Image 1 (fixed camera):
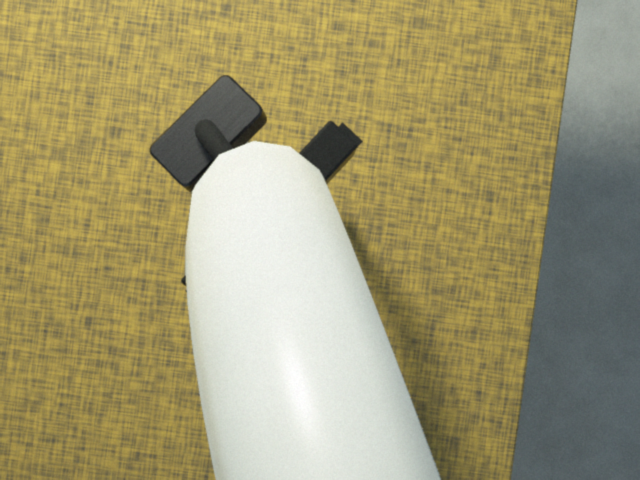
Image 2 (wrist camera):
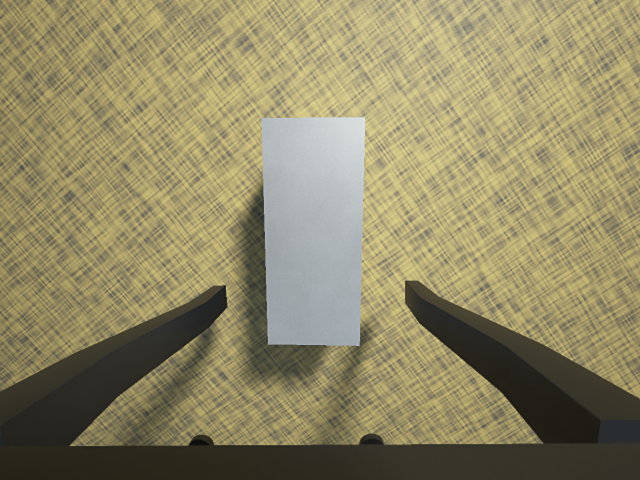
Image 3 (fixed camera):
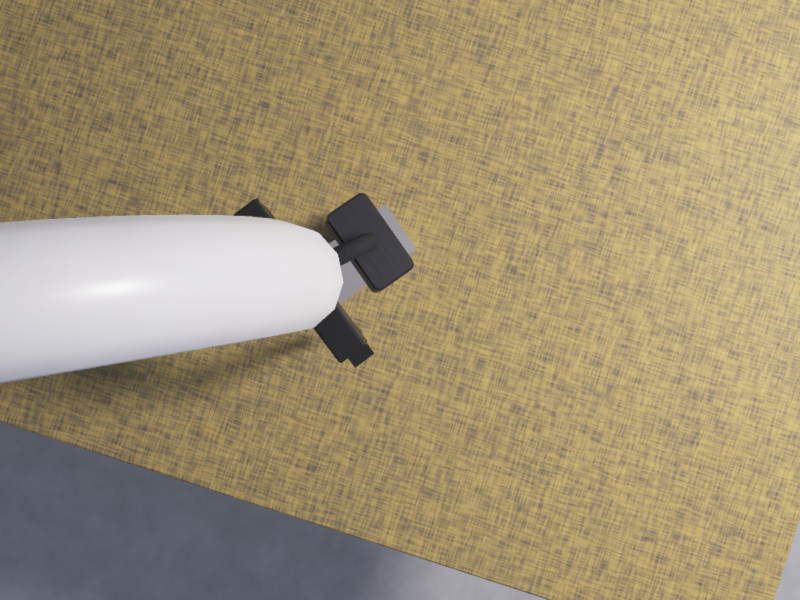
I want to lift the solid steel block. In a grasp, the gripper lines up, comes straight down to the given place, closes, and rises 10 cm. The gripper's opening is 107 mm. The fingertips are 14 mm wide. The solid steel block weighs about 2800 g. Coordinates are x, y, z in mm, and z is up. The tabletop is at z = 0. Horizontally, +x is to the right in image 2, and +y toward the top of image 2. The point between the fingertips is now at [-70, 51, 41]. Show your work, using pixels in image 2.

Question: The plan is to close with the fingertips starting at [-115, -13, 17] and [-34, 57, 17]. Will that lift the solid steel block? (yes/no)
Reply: Open fingertips: [254, 367] and [369, 274]
Their height above the table: 17 mm
Way in: clear.
The fingers overlap it by 43 mm from their tips.
They meet a corner or a slope.
That's too steep for friction to hold.
Answer: no
